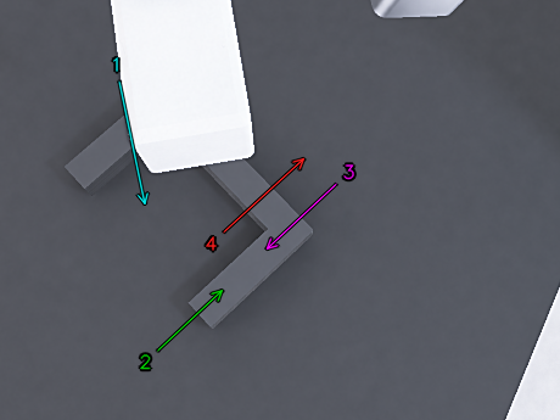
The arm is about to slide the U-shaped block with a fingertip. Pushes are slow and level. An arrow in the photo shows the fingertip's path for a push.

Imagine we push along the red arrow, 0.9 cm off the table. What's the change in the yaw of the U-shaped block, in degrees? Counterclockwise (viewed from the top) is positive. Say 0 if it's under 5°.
32
